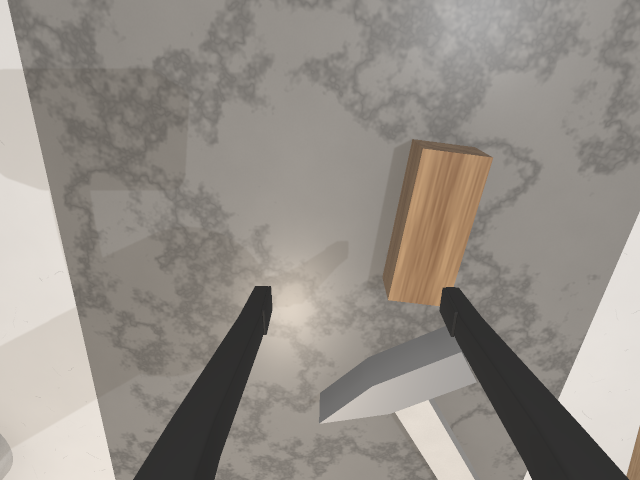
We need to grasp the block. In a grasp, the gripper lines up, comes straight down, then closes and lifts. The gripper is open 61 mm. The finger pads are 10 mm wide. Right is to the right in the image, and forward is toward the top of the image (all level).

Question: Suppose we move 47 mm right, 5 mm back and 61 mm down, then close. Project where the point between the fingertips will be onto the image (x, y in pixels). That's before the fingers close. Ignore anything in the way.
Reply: [440, 241]

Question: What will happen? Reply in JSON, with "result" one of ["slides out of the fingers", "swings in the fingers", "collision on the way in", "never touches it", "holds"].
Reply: {"result": "never touches it"}
